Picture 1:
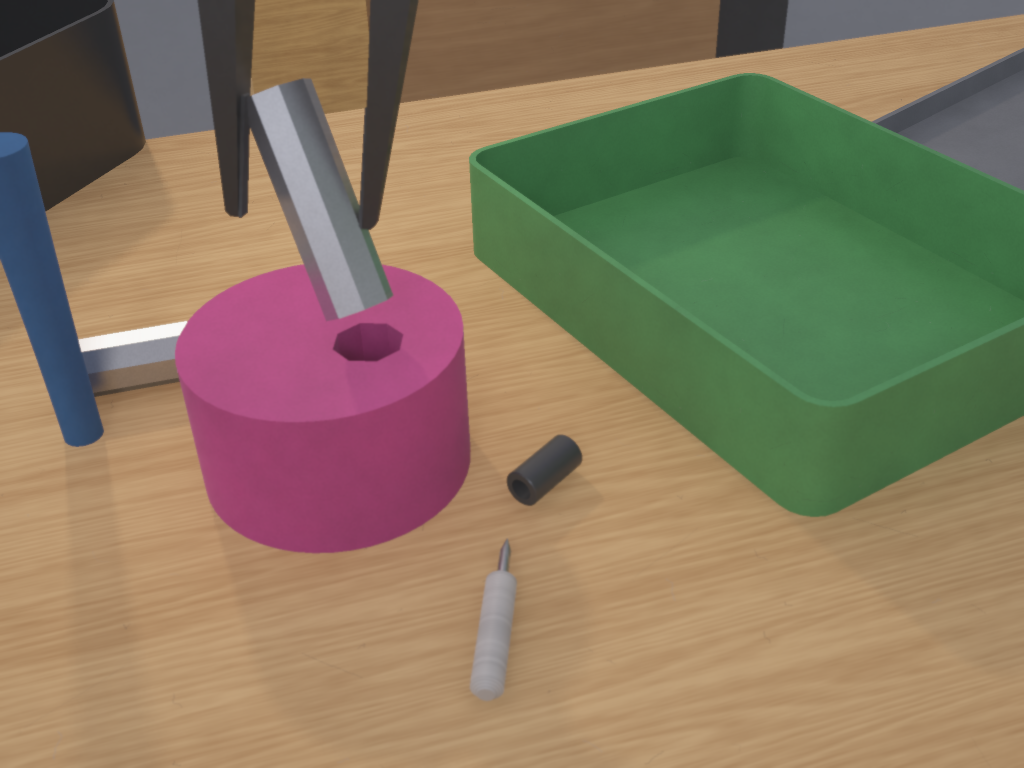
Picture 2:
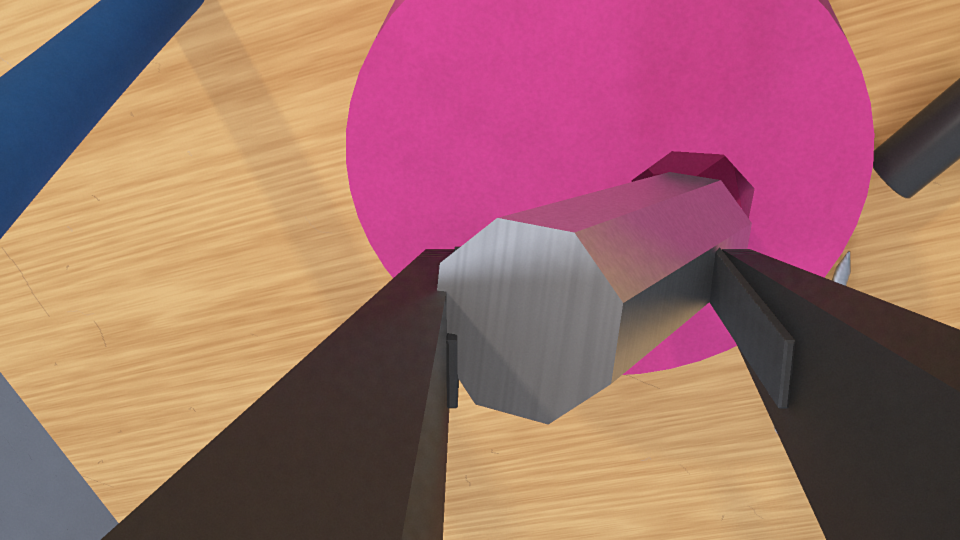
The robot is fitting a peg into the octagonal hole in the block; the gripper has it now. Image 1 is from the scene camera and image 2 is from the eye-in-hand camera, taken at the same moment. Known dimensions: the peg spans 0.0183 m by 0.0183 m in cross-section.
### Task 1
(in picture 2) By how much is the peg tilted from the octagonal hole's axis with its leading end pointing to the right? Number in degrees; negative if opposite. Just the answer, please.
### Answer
14
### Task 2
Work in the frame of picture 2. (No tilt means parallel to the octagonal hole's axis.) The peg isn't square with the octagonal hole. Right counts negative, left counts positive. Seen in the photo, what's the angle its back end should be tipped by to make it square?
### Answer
-14°
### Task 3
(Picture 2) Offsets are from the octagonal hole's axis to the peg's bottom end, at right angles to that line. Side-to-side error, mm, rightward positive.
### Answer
-1 mm
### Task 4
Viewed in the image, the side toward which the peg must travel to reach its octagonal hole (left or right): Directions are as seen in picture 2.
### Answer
Right
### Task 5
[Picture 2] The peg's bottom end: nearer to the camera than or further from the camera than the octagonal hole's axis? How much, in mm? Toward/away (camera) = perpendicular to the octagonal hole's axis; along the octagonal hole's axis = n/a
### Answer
1 mm nearer
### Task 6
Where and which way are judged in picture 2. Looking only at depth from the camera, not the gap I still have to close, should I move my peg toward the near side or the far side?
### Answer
Toward the far side.
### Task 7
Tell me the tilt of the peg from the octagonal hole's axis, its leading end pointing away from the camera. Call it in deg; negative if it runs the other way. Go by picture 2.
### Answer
27
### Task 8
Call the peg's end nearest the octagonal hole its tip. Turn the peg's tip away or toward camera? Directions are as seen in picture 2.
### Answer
toward
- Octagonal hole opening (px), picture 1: (368, 341)
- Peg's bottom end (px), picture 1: (360, 308)
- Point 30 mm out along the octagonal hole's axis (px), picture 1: (357, 247)
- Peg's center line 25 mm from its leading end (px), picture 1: (326, 221)
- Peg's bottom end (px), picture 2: (685, 237)
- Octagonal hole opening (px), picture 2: (689, 205)
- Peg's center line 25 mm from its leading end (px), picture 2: (636, 262)
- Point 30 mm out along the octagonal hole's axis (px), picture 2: (702, 324)
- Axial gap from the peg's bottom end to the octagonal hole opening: 11 mm
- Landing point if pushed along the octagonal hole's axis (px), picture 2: (681, 200)
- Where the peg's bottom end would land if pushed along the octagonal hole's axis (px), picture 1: (363, 340)
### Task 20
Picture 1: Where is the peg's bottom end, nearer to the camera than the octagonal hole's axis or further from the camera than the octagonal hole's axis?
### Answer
Further
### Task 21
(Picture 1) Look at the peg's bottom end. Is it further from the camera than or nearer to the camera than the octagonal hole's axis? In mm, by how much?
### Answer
1 mm further
